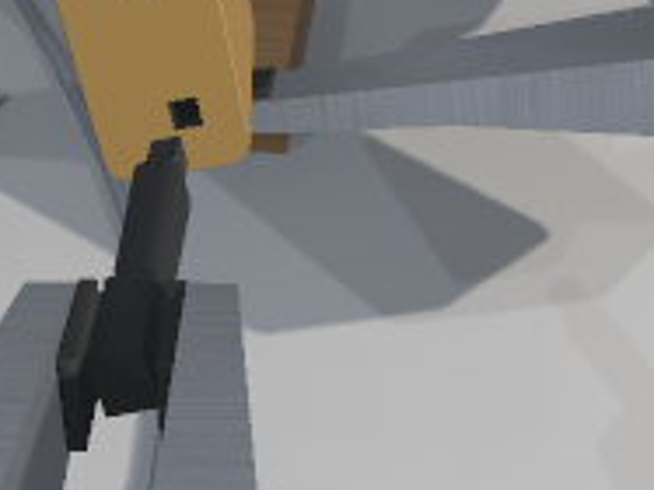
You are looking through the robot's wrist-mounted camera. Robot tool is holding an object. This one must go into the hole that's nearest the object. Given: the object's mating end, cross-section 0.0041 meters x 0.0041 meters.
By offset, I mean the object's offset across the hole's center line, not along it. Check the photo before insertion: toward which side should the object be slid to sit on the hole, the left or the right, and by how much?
The right, 1.2 mm

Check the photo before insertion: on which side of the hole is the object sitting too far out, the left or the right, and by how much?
The left, 1.2 mm
